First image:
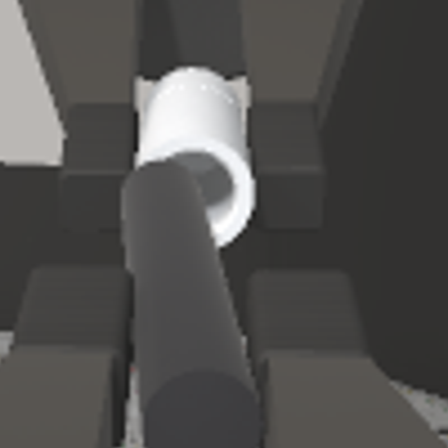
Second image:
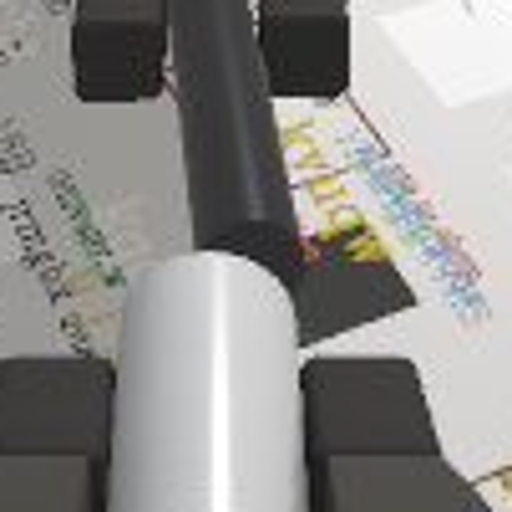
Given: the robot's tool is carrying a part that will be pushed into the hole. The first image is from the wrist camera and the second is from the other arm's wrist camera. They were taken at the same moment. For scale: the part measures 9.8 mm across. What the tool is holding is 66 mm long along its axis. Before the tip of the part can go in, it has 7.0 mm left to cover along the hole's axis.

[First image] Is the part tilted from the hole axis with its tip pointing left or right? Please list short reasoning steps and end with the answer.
Tip at [160, 198]
50 mm back along its center line: [189, 352]
If it were straight, that would be at [151, 345]
The difference has a component of 37.9 px right
At about 11.21 px/mm, that's 37.9 / 11.21 = 3.4 mm
Its tail end leans asin(3.4 / 50) = 4° that way, so its tip points left
Answer: Left
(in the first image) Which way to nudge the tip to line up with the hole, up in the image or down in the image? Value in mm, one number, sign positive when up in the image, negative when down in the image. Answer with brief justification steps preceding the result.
Tip at [160, 198], hole at [193, 194]
Gap along the axis ≈ 7.0 mm
Pushed straight in, it lands at [161, 184]
Its miss has a component of 10.6 px up in the image
Scale that way ≈ 7.77 px/mm
Offset = 10.6 / 7.77 = 1.4 mm
Answer: -1.4
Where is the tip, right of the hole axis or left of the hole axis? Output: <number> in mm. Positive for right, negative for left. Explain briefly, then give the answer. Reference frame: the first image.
Tip at [160, 198], hole at [193, 194]
Gap along the axis ≈ 7.0 mm
Pushed straight in, it lands at [161, 184]
Its miss has a component of 31.3 px left
Scale that way ≈ 8.05 px/mm
Offset = 31.3 / 8.05 = 3.9 mm
Answer: -3.9
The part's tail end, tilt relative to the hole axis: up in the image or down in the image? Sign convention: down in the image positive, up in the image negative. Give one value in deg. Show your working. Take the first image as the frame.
Tip at [160, 198]
50 mm back along its center line: [189, 352]
If it were straight, that would be at [151, 345]
The difference has a component of 7.7 px down in the image
At about 10.49 px/mm, that's 7.7 / 10.49 = 0.7 mm
Its tail end leans asin(0.7 / 50) = 1° that way, so its tip points up in the image
Answer: 1
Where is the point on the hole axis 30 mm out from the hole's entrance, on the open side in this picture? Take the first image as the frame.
[193, 268]
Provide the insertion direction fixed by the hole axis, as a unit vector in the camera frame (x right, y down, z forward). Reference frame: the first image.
[0.01, -0.33, 0.94]
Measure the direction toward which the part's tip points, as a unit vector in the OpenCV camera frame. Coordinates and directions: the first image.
[-0.06, -0.34, 0.94]
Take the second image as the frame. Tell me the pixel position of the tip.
[251, 267]
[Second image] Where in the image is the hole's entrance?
[207, 326]
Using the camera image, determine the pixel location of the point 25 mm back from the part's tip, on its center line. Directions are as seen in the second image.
[229, 133]
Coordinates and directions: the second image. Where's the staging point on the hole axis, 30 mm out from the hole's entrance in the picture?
[207, 152]
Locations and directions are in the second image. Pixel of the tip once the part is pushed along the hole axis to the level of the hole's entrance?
[253, 312]
